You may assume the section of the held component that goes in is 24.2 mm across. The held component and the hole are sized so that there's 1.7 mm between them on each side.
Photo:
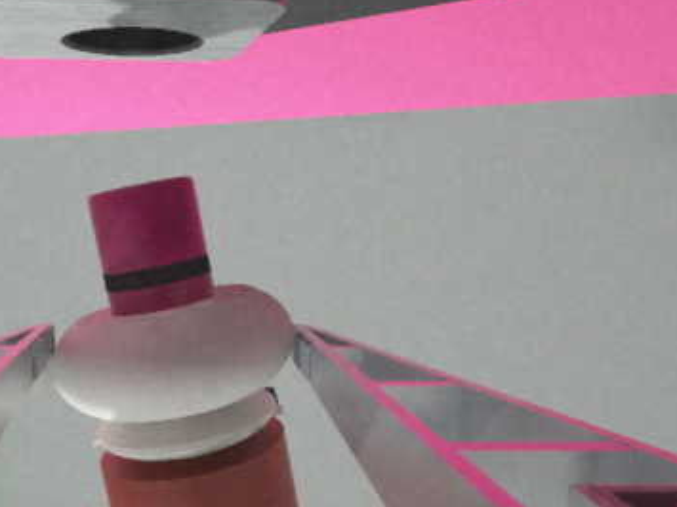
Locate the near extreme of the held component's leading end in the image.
(139,183)
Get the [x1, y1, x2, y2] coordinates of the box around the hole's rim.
[65, 28, 198, 55]
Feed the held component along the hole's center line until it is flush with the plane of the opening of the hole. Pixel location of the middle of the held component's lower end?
(138,48)
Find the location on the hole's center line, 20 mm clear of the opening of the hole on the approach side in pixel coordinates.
(133,142)
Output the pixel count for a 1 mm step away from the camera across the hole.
1.0
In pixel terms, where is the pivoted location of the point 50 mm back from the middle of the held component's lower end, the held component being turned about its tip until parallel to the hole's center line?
(141,402)
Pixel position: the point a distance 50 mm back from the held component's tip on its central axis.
(182,400)
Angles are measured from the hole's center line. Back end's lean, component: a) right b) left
a
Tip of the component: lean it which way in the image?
Right
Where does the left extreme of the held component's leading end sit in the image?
(89,196)
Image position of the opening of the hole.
(132,43)
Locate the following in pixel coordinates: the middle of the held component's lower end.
(139,186)
